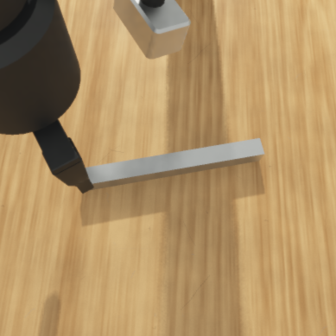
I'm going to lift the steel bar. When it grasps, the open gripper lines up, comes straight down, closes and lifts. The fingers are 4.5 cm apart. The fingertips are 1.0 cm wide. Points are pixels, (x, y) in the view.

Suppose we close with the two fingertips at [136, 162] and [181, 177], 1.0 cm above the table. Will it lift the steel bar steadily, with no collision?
No
